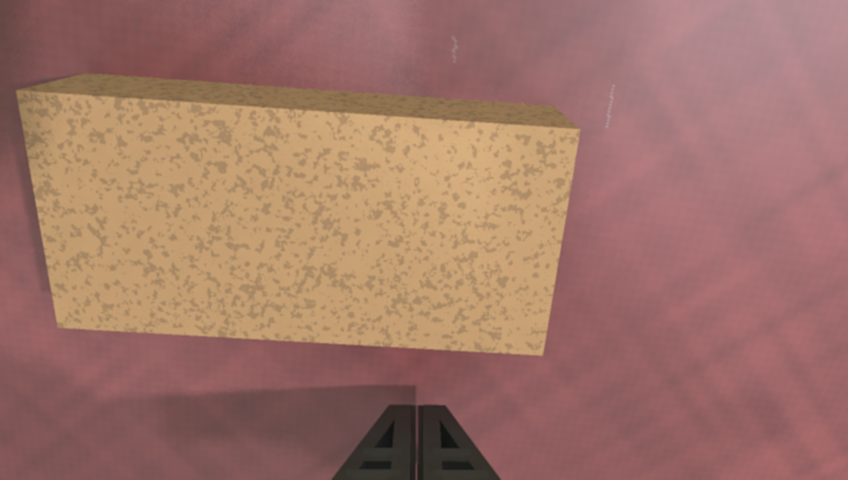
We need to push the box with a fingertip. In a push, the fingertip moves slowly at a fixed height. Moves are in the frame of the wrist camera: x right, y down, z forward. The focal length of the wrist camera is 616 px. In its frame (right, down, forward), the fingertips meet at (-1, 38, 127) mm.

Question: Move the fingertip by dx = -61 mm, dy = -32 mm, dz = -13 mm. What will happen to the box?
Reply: It slides, and turns clockwise by about 15° (seen from above).
